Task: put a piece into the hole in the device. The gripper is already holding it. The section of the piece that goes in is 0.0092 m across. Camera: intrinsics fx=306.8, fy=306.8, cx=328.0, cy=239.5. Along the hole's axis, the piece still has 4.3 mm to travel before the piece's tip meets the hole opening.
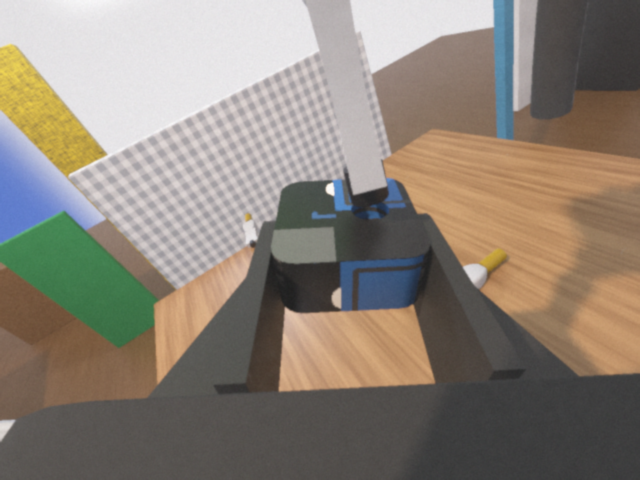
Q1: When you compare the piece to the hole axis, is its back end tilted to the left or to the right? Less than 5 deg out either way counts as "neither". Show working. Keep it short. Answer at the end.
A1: Leading end at [370, 198]
30 mm back along its center line: [338, 56]
If it were straight, that would be at [378, 51]
The difference has a component of 41.4 px to the left
At about 5.44 px/mm, that's 41.4 / 5.44 = 7.6 mm
Its back end leans asin(7.6 / 30) = 15° that way, so its leading end points to the right
Answer: Left

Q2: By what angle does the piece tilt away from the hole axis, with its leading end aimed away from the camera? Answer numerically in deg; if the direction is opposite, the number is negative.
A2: -8

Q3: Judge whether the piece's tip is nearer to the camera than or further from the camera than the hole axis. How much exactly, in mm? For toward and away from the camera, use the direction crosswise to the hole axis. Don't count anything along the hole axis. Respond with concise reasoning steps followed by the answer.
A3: Leading end at [370, 198], hole at [370, 209]
Gap along the axis ≈ 4.3 mm
Pushed straight in, it lands at [369, 213]
Its miss has a component of 4.6 px nearer to the camera
Scale that way ≈ 2.21 px/mm
Offset = 4.6 / 2.21 = 2.1 mm
Answer: Nearer, 2.1 mm

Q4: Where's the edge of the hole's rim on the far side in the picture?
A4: [370, 199]

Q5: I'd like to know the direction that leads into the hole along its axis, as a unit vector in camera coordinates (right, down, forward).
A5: [0.04, 0.78, 0.62]

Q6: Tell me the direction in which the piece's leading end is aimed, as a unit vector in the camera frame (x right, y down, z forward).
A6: [0.27, 0.85, 0.45]
